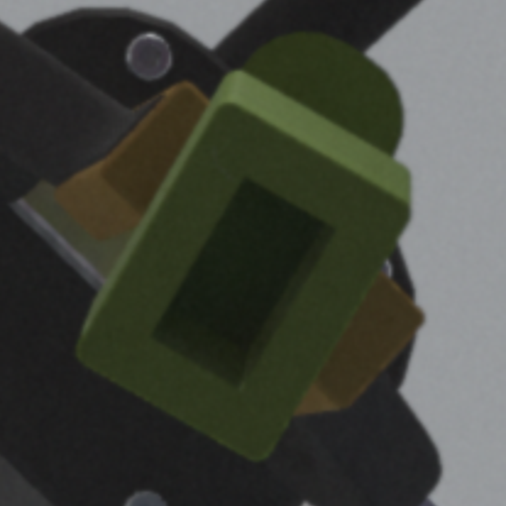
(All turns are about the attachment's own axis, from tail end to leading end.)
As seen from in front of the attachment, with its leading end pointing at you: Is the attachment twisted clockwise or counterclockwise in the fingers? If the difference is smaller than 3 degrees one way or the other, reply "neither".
Counterclockwise
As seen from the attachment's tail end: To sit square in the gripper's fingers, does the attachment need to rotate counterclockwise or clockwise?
Counterclockwise
